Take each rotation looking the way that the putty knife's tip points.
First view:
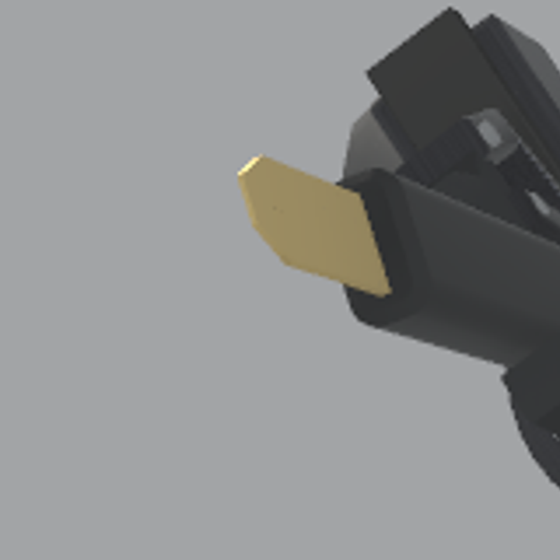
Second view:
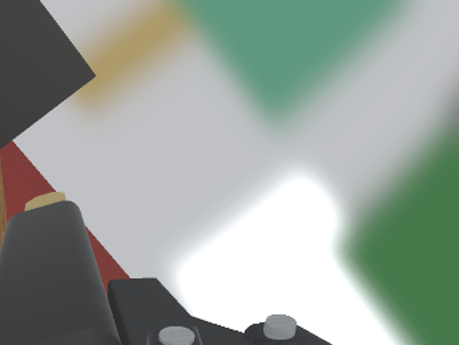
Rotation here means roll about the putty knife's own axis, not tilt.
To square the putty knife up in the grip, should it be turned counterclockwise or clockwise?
Clockwise
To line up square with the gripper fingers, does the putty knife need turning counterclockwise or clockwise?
Clockwise
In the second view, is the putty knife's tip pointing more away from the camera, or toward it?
Away
